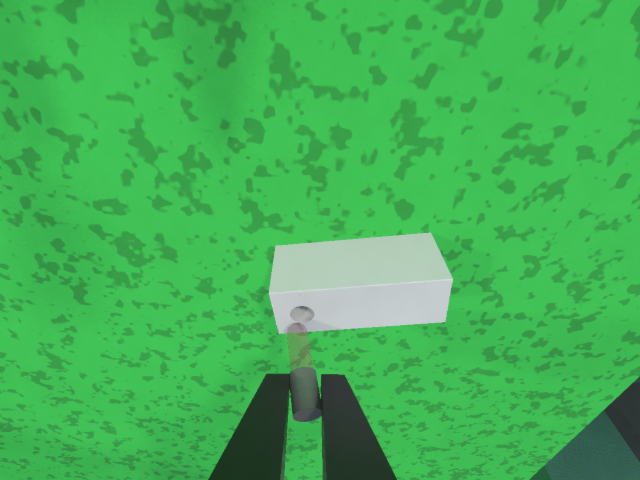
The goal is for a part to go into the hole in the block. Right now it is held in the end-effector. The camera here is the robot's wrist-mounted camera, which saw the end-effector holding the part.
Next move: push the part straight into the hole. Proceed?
No. Tilt the part's rear end 9 degrees to the left and 4 degrees nearer to the camera, pivoting on its tip. Move the part 2 mm to the right and 4 mm nearer to the camera. Then push it straight in.
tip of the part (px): (295, 324)
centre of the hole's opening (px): (302, 314)
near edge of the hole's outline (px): (302, 306)
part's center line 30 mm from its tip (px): (305, 399)
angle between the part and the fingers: 19 degrees
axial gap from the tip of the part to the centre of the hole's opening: 2 mm
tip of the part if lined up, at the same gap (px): (302, 317)
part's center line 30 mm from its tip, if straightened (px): (292, 396)
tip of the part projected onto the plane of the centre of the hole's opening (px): (296, 321)
